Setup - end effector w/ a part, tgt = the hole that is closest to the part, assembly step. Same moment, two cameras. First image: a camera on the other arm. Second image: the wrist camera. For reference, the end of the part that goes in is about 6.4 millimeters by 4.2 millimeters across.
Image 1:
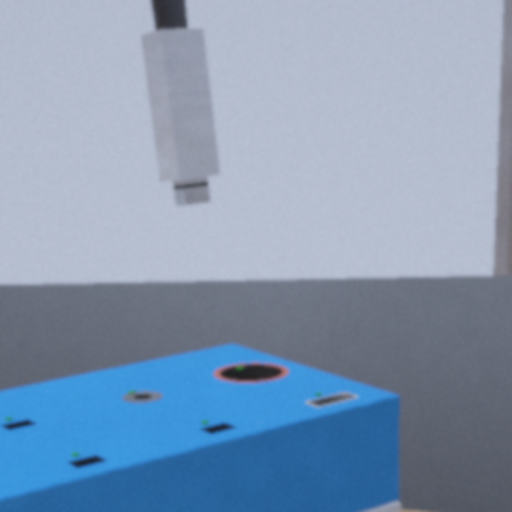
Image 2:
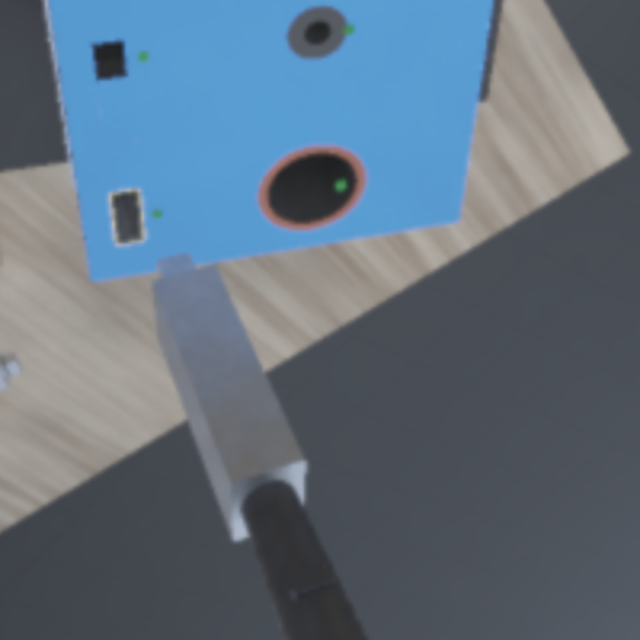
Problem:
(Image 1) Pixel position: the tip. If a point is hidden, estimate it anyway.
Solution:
[193, 203]
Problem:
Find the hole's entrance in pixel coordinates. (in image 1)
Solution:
[218, 428]
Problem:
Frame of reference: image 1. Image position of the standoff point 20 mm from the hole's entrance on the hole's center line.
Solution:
[214, 344]
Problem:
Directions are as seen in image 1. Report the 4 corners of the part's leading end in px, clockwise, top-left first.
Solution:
[175, 205], [200, 202], [210, 201], [186, 205]
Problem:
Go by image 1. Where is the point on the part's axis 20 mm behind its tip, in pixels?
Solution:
[181, 108]
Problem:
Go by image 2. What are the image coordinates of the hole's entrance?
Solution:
[109, 60]
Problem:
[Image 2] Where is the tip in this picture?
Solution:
[173, 273]
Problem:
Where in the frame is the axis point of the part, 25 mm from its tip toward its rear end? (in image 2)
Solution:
[236, 424]
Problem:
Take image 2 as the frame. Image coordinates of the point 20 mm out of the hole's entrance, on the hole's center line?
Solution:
[126, 137]
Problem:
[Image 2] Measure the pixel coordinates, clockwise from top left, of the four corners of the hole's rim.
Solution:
[91, 43], [123, 39], [127, 77], [96, 81]
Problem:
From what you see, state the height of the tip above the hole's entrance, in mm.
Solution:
51.4
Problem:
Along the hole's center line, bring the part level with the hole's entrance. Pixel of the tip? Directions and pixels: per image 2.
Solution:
[120, 45]
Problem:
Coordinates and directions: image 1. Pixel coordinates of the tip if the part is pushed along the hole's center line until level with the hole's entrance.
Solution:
[204, 428]
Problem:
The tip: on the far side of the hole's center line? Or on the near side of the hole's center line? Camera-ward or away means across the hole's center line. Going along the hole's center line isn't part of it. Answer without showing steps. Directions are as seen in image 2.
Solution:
Near side
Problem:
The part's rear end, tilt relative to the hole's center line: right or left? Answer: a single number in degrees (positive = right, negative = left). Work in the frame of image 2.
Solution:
7
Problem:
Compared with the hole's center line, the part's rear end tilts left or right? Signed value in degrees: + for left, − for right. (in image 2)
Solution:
-7
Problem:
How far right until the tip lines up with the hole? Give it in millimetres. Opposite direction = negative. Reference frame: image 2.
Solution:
-2.2
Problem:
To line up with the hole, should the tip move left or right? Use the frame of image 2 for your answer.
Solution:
Left
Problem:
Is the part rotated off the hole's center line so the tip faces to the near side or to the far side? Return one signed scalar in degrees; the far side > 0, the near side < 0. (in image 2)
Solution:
0
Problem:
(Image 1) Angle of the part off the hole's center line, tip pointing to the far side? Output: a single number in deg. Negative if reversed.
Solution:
-5
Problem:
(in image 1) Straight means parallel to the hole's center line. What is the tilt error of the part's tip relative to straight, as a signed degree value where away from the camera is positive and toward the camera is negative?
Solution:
-5°
